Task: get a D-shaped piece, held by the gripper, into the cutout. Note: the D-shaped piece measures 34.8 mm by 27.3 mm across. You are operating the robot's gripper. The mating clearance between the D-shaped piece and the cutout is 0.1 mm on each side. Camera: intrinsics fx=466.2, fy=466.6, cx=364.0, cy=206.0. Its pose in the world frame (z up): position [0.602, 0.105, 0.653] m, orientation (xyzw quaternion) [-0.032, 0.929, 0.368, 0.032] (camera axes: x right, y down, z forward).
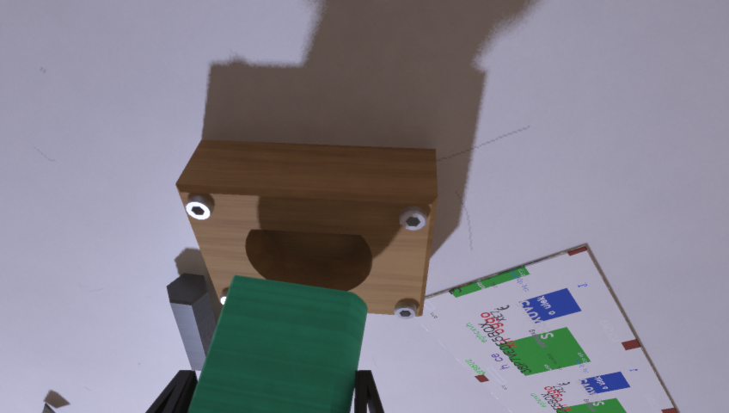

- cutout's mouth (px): (308, 257)
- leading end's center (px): (299, 298)
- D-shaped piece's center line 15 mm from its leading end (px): (284, 358)
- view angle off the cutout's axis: 50.7°
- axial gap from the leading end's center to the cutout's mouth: 13.5 mm
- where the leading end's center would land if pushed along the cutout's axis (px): (309, 257)
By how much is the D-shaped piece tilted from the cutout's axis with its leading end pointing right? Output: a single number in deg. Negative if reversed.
1.4
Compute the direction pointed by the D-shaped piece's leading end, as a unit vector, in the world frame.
[-0.08, -0.28, -0.96]
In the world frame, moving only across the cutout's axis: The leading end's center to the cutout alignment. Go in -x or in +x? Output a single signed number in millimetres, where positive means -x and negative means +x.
0.0
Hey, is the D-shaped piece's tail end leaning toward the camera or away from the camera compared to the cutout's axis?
away
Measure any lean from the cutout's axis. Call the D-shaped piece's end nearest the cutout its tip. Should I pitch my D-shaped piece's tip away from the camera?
Yes.
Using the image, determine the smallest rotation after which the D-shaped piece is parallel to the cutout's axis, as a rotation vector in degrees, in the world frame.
[16, -5, 0]
